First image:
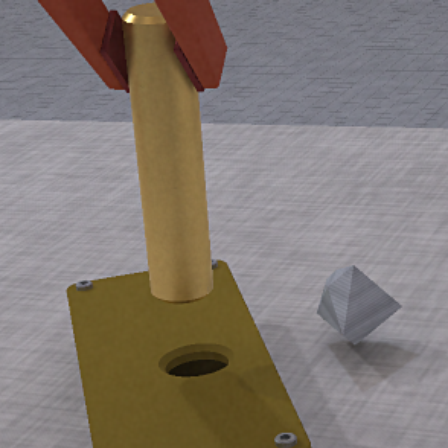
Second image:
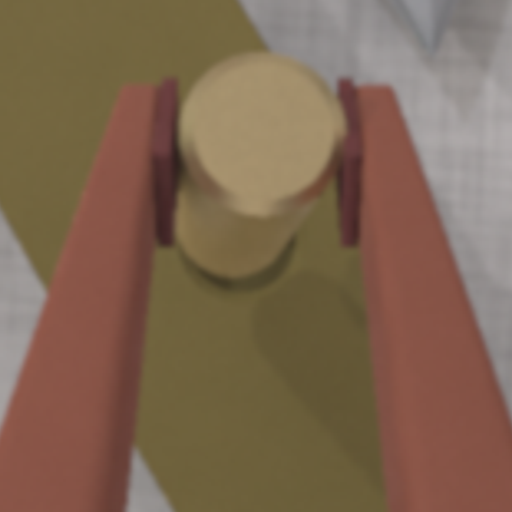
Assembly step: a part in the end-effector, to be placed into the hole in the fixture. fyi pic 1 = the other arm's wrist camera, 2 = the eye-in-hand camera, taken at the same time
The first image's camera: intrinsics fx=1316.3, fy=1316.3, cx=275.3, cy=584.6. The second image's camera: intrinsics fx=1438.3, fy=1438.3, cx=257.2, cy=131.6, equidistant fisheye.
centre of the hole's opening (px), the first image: x=196, y=359
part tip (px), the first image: x=182, y=292
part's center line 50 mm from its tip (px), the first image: x=163, y=87
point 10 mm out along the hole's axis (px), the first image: x=190, y=323
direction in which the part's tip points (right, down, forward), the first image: [0.04, 0.81, 0.59]
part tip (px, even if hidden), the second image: x=232, y=221
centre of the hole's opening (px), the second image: x=241, y=237
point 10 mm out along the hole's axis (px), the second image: x=240, y=229
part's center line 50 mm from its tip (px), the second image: x=253, y=161
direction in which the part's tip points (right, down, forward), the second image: [-0.06, 0.19, 0.98]
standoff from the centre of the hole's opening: 18.3 mm
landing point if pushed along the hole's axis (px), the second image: x=234, y=237
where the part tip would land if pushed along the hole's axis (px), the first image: x=192, y=359
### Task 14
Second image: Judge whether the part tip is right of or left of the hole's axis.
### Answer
left
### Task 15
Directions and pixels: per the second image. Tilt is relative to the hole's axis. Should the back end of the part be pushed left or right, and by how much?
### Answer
Left, 4°
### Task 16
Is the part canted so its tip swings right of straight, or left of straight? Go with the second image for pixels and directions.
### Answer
Left
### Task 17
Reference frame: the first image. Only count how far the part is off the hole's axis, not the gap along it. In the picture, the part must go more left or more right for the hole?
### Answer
More right
